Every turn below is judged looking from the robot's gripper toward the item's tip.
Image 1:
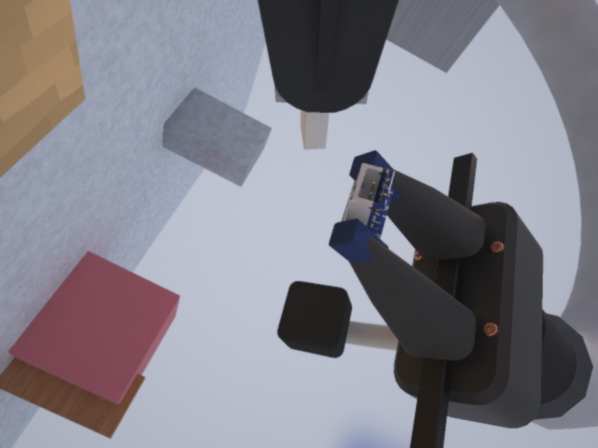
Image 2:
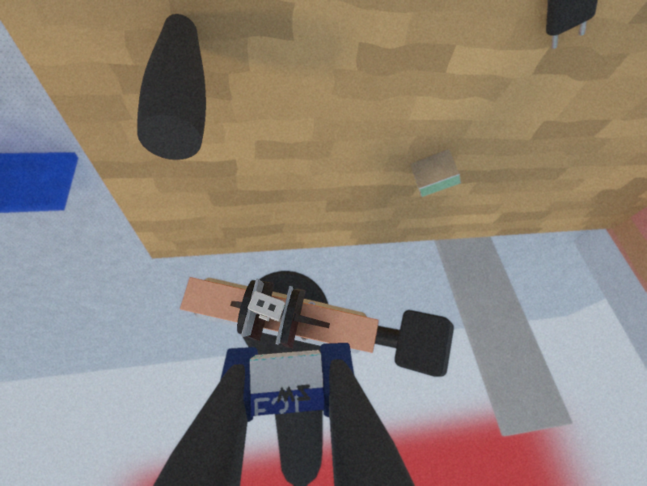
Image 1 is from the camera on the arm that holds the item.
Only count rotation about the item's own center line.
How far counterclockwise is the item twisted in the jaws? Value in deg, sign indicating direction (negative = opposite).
7
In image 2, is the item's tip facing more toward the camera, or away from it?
toward
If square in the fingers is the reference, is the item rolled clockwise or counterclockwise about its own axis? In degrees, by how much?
7 degrees counterclockwise
